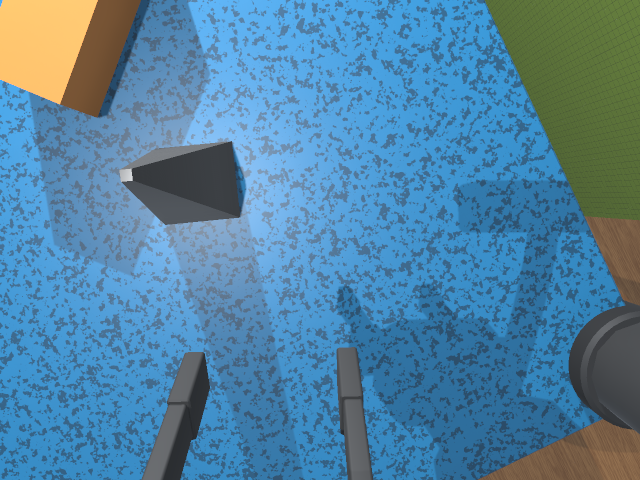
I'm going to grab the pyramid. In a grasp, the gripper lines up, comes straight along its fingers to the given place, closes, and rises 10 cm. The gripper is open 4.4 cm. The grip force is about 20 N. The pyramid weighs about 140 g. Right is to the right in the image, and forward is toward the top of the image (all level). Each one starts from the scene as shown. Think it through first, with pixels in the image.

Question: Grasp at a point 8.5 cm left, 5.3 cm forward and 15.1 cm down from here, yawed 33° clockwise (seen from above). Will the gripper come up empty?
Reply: Open fingertips: (130, 187) and (190, 223)
Their height above the table: 5.0 cm
Way in: clear.
The fingers overlap it by 2.1 cm from their tips.
They meet a corner or a slope.
That's too steep for friction to hold.
Answer: Yes.

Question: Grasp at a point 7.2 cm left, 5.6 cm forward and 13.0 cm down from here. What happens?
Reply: Open fingertips: (133, 202) and (207, 200)
Their height above the table: 7.0 cm
Way in: clear.
The fingers overlap it by 1.7 cm from their tips.
Width at the pads: 2.9 cm
Once gripped, the pads press on it about 10° from head-on.
Weight: about 140 g
Center of mass: (184, 181)
The pads can hold that.
Answer: It's held firmly, and lifts cleanly.
